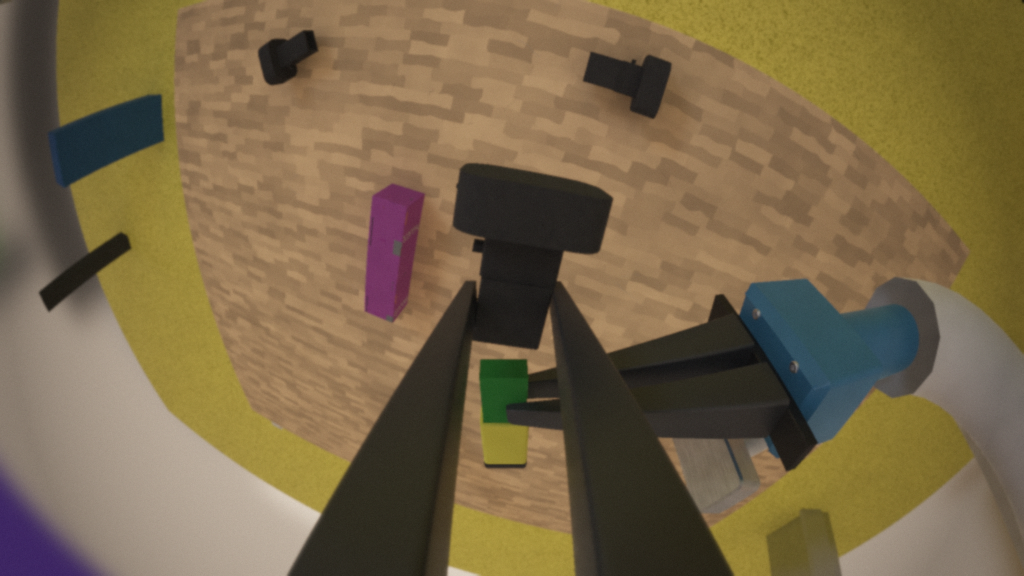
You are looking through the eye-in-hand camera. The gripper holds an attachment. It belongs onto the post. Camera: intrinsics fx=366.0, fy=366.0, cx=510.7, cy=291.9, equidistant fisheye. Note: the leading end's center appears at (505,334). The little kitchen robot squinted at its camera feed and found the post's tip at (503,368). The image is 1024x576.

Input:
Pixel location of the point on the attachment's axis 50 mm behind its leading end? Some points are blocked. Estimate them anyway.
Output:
(534,189)
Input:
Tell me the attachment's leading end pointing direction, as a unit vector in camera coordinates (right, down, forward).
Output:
[-0.17, 0.89, 0.43]
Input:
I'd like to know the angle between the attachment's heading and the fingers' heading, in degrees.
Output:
97 degrees
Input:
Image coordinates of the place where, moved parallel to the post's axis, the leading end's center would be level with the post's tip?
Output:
(505,361)
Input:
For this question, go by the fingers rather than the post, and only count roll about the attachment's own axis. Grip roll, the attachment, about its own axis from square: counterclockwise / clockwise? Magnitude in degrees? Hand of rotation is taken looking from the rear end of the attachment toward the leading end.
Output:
counterclockwise, 1 degree
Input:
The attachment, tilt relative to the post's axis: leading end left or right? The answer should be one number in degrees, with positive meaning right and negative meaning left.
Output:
-10
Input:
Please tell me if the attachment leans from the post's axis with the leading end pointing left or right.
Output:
left
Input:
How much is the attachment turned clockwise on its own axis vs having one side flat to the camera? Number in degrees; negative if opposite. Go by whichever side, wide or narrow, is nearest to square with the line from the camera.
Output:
-6
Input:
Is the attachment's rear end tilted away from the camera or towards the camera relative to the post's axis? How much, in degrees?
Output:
away, 9 degrees
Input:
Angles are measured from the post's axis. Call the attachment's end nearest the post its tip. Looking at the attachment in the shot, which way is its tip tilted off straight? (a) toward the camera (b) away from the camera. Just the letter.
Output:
a
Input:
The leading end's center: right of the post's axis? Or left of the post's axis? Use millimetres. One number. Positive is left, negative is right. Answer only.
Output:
-0.8
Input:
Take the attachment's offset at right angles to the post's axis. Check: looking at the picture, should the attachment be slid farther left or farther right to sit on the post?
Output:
Farther left
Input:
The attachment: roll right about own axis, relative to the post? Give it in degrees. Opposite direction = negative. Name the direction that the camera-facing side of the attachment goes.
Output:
-1
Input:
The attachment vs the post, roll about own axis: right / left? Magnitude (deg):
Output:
left, 1 degree
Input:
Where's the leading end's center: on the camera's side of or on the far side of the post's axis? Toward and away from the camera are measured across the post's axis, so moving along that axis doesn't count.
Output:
far side
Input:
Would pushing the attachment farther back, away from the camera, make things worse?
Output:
Yes
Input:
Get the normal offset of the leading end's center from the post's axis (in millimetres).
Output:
3.4 mm
